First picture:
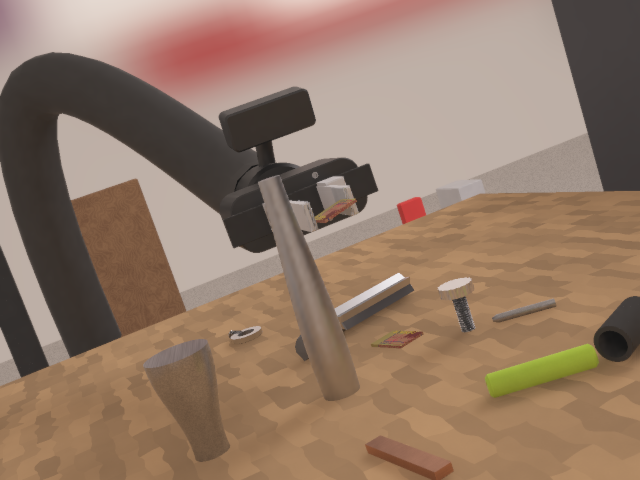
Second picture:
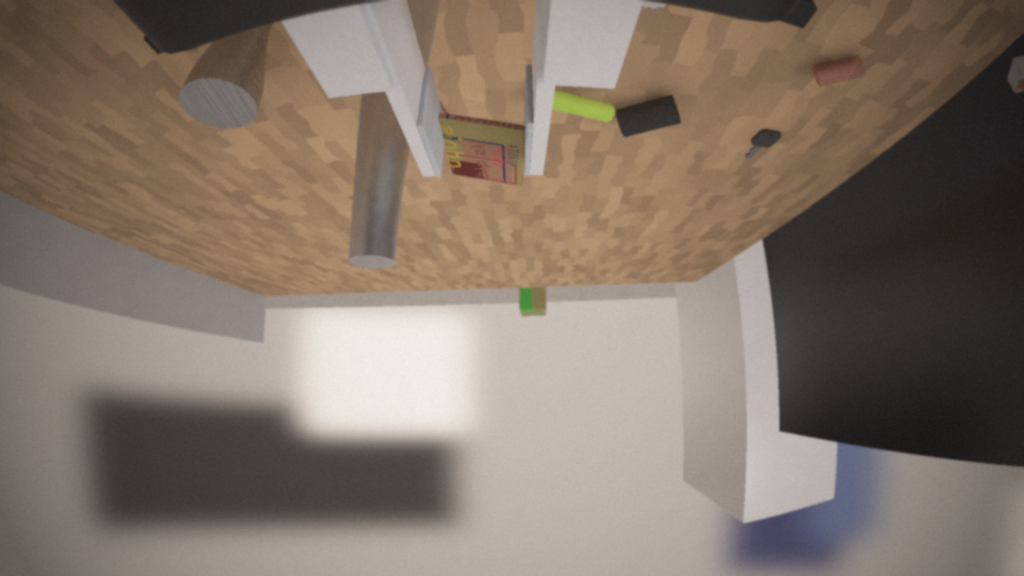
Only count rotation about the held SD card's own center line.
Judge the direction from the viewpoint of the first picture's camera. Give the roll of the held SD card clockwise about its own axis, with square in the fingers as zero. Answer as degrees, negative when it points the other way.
-12

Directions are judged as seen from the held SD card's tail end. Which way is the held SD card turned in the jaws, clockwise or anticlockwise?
clockwise

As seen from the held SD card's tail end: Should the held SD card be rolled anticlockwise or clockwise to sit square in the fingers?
anticlockwise
